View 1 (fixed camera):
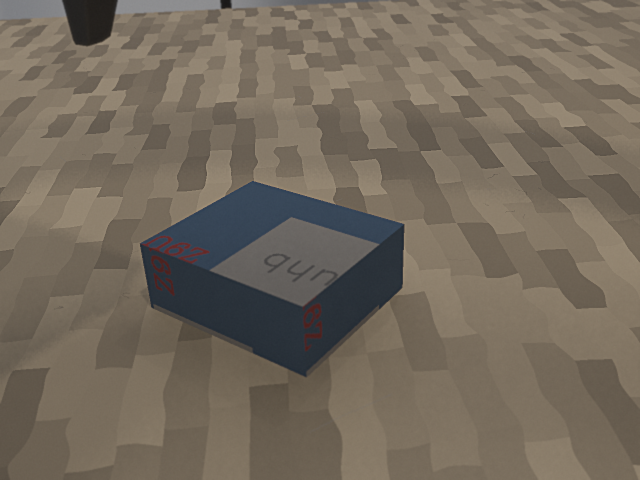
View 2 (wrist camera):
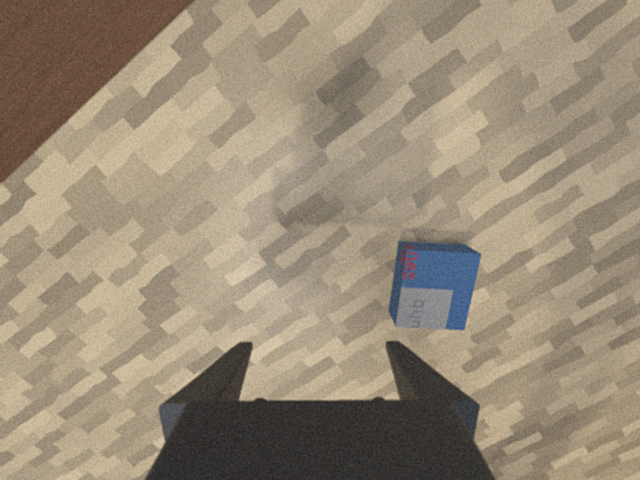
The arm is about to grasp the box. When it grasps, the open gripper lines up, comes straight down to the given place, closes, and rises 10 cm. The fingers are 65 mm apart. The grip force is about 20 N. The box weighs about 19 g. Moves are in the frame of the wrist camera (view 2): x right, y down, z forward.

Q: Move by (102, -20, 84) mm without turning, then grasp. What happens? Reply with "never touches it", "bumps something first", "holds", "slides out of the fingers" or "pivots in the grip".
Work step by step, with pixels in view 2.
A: Open fingertips: (408, 280) and (491, 279)
Their height above the table: 6 mm
Way in: a finger hits the box at (414, 287).
Answer: bumps something first

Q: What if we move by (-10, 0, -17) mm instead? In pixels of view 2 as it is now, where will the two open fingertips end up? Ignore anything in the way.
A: (220, 359) and (371, 358)

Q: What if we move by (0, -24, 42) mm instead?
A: (268, 282) and (370, 282)

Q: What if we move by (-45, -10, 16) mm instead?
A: (176, 315) and (295, 314)

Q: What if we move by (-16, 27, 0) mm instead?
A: (220, 399) and (353, 398)

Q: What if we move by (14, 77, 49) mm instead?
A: (292, 434) and (390, 433)

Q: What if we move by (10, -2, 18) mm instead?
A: (278, 328) and (395, 328)

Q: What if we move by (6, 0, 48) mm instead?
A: (279, 318) and (378, 317)

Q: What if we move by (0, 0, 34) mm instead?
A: (265, 324) and (372, 324)
